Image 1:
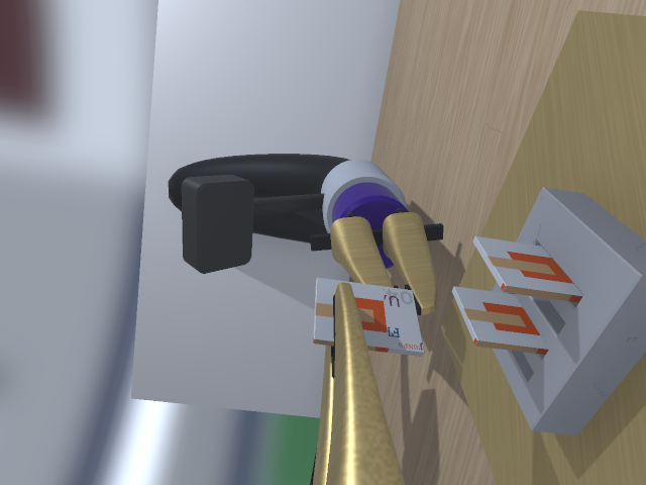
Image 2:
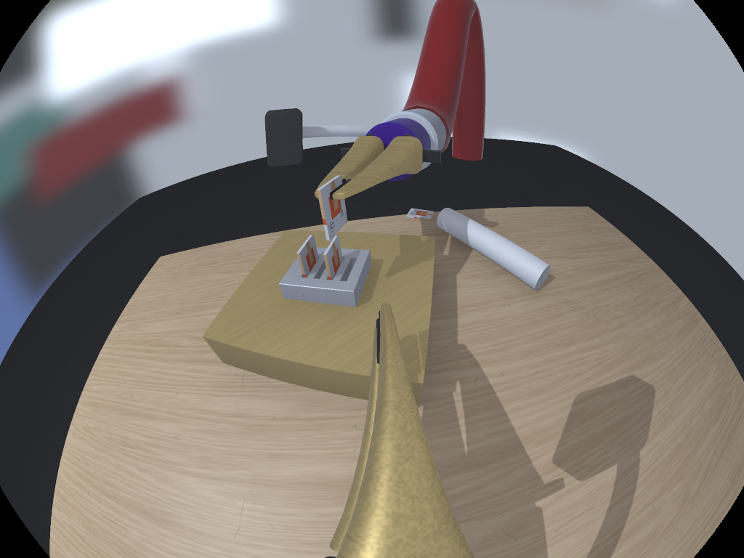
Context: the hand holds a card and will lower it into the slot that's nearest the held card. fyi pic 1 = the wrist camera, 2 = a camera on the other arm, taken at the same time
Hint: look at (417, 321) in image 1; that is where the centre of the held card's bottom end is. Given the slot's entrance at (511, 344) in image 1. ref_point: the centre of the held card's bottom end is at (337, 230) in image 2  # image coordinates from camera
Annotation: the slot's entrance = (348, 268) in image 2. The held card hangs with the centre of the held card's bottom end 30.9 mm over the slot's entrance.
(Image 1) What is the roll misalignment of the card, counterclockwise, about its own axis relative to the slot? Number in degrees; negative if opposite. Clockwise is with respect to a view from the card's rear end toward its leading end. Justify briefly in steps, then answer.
Across its leading end, its midline runs from (411, 292) to (423, 354)
Matched to the slot, that would run from (410, 296) to (425, 350)
So it's rolled about 9° clockwise
Final answer: -9

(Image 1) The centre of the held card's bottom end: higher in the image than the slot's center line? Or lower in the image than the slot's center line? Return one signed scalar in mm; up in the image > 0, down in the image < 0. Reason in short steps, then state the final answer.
Leading end at (417, 321), slot at (511, 344)
Gap along the axis ≈ 30.9 mm
Pushed straight in, it lands at (511, 333)
Its miss has a component of 10.6 px up in the image
Scale that way ≈ 3.23 px/mm
Offset = 10.6 / 3.23 = 3.3 mm
Final answer: 3.3
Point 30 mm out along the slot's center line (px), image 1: (419, 332)
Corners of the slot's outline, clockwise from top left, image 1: (498, 311), (532, 372), (526, 382), (493, 320)
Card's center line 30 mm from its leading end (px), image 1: (321, 309)
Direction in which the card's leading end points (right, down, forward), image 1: [0.99, 0.14, 0.10]
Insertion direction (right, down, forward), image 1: [0.99, 0.14, 0.10]
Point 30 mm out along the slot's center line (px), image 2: (342, 230)
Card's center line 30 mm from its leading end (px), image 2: (330, 184)
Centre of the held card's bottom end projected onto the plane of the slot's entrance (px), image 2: (344, 270)
